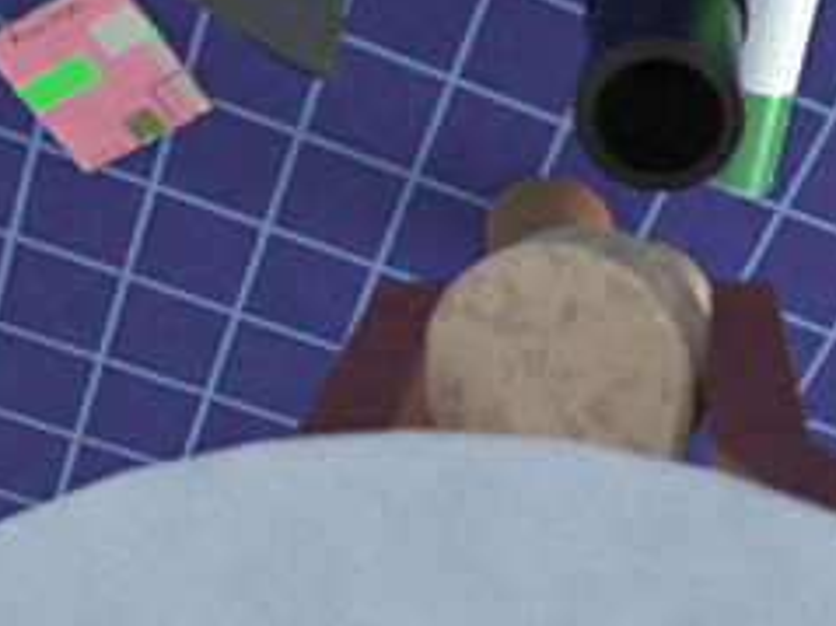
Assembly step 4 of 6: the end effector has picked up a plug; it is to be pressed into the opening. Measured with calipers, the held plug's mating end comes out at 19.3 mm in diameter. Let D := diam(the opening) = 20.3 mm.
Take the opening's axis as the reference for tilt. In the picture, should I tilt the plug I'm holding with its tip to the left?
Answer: Yes
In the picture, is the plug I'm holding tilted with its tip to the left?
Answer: No
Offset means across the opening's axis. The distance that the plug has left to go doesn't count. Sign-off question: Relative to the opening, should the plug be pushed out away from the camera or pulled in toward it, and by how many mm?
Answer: In toward the camera, 2.0 mm
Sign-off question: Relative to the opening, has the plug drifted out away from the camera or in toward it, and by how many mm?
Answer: Out away from the camera, 2.0 mm
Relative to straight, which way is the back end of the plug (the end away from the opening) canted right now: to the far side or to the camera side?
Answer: Camera side
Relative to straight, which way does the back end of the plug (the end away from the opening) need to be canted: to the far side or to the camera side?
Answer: Far side
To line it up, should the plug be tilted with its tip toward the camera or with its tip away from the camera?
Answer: Tilt it 22° with its tip toward the camera.
